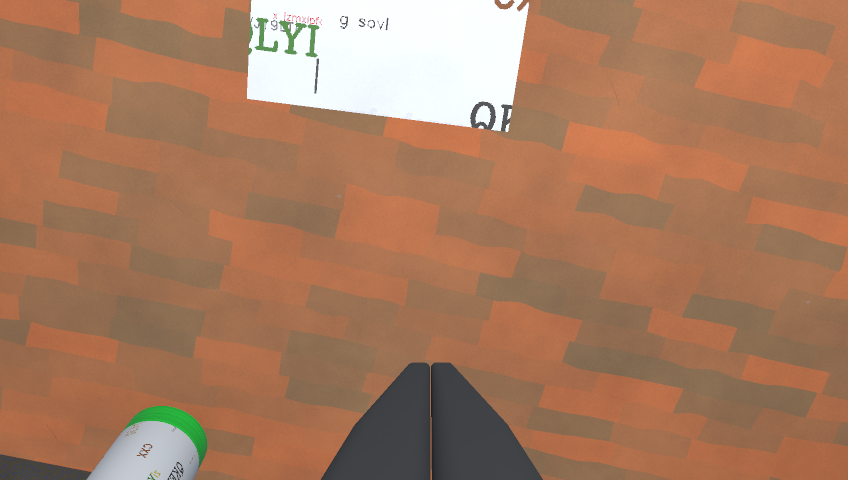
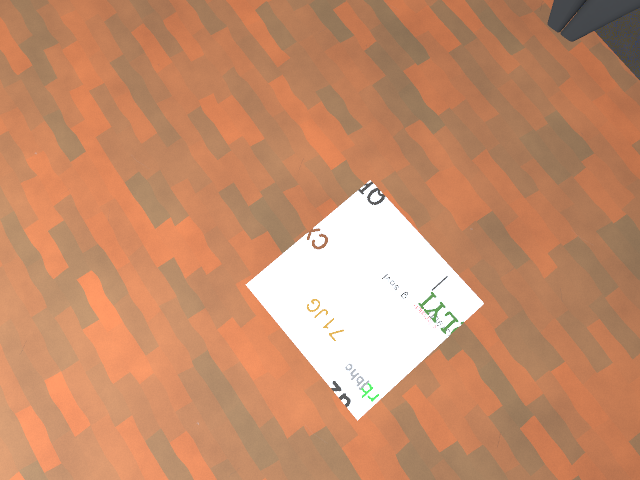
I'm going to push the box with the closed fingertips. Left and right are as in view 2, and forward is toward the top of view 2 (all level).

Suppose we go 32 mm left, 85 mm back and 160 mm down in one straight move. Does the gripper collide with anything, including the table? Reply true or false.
true
